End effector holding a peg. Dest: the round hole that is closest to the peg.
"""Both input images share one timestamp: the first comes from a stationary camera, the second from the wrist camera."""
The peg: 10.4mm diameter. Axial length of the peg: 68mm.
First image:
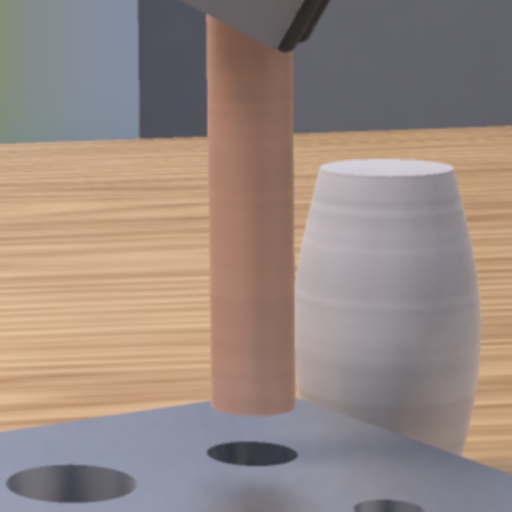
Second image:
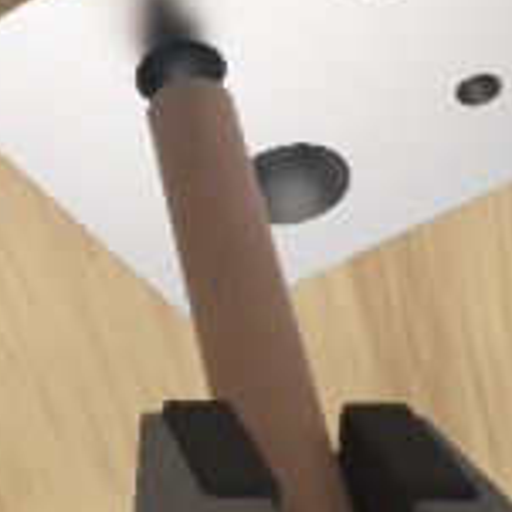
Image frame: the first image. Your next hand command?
It's lined up and straight, so guide it straight in.
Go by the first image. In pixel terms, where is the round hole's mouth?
(252, 453)
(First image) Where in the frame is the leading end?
(253, 405)
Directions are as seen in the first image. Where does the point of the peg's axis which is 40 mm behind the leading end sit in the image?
(250, 88)
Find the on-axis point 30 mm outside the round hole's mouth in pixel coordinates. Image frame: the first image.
(250, 218)
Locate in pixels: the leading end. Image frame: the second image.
(189, 109)
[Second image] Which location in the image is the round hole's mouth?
(180, 74)
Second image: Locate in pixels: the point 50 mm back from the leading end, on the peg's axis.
(284, 479)
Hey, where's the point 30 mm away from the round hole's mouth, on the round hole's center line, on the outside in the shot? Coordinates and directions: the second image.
(231, 265)
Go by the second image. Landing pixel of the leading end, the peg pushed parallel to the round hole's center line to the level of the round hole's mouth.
(180, 73)
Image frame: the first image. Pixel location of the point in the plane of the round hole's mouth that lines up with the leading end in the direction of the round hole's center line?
(253, 453)
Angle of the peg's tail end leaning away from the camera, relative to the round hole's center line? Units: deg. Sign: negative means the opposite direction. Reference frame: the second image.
0
